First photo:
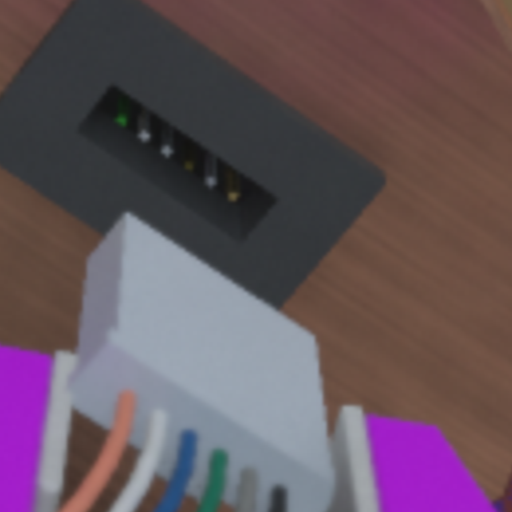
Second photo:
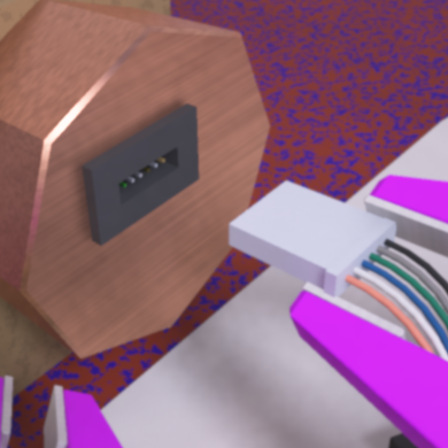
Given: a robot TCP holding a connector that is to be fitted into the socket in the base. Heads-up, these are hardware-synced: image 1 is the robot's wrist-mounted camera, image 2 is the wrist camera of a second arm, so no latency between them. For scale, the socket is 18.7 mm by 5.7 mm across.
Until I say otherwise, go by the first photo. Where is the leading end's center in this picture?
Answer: [202, 296]

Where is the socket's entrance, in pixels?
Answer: [177, 165]

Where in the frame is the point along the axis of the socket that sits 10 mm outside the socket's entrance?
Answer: [176, 210]

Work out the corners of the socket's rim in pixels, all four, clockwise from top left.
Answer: [112, 83], [279, 198], [241, 244], [74, 130]

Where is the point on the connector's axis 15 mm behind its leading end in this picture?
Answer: [203, 392]

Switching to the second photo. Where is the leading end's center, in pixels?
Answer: [257, 211]

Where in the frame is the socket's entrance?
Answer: [149, 175]

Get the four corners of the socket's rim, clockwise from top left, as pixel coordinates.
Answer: [118, 183], [177, 146], [178, 167], [121, 205]

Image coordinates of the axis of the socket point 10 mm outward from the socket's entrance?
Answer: [185, 191]

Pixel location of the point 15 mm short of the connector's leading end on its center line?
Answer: [328, 242]

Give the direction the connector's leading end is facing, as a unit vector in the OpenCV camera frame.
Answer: [-0.64, -0.33, 0.69]

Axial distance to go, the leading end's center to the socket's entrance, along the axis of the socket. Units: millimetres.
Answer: 27 mm

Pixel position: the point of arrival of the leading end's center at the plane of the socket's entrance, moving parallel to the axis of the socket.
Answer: [154, 166]

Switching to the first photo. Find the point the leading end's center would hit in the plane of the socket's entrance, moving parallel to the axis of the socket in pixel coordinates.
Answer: [201, 163]

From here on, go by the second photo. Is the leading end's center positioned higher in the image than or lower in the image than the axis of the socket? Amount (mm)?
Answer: 2 mm higher

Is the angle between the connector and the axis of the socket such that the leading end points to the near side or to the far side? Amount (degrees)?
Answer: 0°

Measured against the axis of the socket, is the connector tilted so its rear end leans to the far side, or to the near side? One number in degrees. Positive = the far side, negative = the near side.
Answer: 0

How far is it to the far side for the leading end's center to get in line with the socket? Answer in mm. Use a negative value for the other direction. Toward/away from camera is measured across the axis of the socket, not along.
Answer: 0

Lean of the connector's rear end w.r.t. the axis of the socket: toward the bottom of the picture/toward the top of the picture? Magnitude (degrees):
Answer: 0°

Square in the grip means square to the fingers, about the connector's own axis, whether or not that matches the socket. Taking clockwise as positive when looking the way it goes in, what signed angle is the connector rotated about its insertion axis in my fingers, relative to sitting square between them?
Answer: 24°
